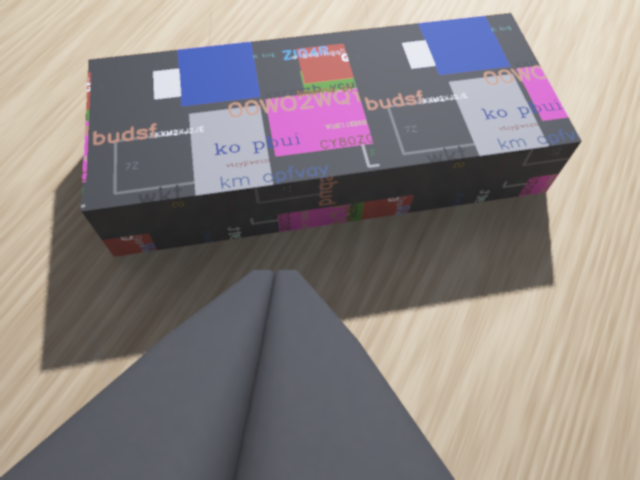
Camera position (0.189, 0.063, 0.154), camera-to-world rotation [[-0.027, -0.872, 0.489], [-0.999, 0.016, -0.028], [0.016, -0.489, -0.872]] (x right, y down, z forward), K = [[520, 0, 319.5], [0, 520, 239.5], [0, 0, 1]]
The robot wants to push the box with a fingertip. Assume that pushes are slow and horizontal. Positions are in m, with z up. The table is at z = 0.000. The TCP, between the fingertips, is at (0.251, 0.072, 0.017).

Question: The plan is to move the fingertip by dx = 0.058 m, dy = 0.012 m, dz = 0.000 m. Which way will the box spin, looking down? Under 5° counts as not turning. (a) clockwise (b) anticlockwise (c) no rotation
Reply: a

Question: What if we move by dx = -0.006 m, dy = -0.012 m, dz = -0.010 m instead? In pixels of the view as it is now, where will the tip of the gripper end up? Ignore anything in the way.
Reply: (318, 314)

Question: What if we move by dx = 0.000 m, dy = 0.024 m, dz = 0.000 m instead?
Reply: (191, 285)

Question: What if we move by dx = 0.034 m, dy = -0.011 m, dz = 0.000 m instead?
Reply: (309, 186)
